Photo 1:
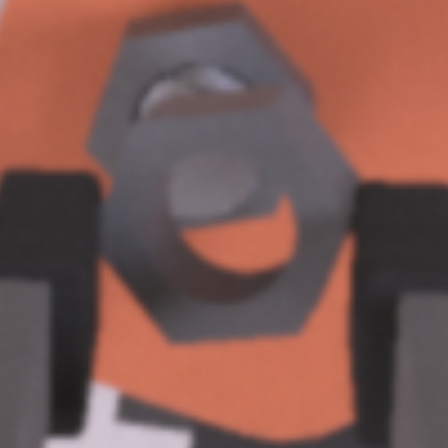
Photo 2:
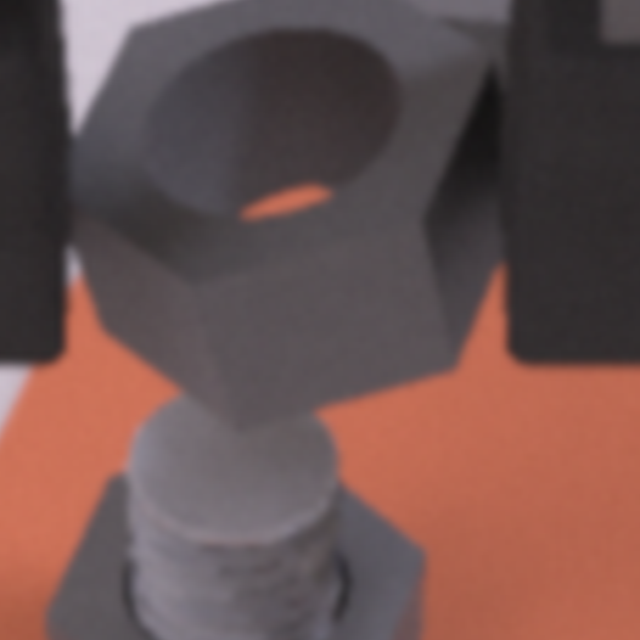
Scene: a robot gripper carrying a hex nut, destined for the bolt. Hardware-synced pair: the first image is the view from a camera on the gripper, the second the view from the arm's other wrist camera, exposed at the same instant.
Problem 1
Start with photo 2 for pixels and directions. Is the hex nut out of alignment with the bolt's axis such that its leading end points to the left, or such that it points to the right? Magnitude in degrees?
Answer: Right, 11.6°

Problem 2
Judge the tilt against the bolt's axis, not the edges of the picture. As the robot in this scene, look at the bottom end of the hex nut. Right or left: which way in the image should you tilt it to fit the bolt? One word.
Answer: left

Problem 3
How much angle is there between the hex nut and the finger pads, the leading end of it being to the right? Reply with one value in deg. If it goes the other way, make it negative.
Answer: 11.7

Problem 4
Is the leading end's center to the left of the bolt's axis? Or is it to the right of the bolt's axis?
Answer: Right

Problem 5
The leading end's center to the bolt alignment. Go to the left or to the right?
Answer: Left
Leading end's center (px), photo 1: x=243, y=198
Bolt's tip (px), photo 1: x=197, y=157
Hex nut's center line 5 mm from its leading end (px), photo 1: x=228, y=216
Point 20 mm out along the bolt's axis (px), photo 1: x=190, y=232
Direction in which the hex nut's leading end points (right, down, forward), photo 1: [0.20, -0.28, 0.94]
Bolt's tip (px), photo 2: x=233, y=457
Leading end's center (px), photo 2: x=312, y=275
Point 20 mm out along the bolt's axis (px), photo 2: x=224, y=106
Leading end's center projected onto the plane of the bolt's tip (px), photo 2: x=311, y=456
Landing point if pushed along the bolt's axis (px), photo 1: x=244, y=158

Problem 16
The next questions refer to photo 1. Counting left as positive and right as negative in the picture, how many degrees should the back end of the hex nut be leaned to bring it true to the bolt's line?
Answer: -11.6°

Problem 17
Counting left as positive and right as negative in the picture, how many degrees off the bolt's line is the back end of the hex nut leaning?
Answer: 11.6°
